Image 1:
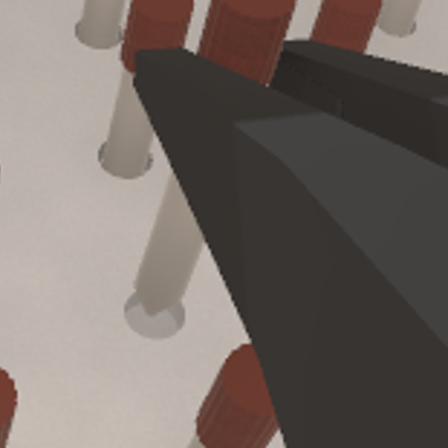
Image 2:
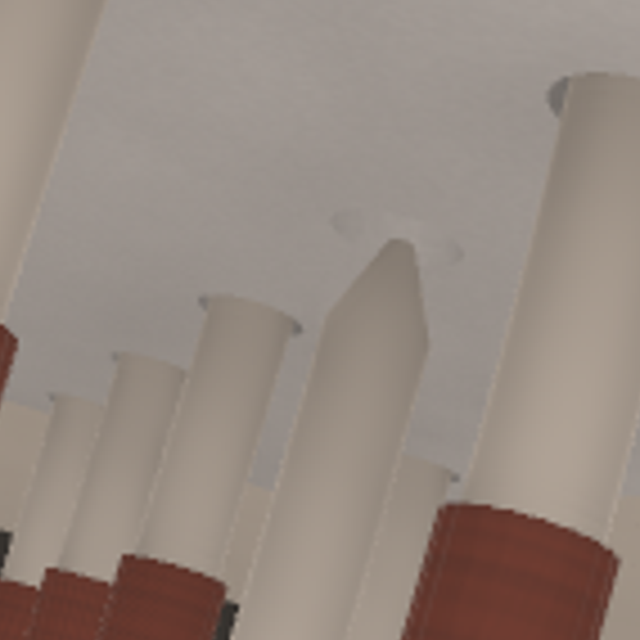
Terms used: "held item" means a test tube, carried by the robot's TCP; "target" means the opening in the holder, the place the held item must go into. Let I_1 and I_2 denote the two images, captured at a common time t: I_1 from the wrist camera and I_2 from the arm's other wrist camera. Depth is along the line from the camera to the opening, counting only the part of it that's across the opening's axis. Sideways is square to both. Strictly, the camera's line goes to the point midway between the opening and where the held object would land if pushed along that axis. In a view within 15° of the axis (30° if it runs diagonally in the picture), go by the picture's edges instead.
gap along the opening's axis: 0.1 mm
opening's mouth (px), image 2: (396, 238)
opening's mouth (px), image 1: (154, 313)
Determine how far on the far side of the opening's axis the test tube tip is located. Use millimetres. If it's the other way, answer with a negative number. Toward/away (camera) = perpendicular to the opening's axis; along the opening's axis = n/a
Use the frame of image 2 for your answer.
0.6
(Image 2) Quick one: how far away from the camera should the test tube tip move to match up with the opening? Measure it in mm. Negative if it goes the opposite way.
-0.6
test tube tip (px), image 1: (150, 311)
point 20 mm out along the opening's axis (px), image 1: (181, 242)
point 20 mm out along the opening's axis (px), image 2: (326, 485)
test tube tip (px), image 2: (402, 244)
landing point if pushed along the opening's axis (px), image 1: (150, 311)
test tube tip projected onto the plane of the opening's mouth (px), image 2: (402, 242)
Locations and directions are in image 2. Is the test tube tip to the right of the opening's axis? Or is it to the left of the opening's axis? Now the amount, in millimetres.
right, 0.5 mm
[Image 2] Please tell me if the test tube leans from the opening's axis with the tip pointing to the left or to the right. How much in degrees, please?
0°
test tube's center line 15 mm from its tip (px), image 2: (350, 427)
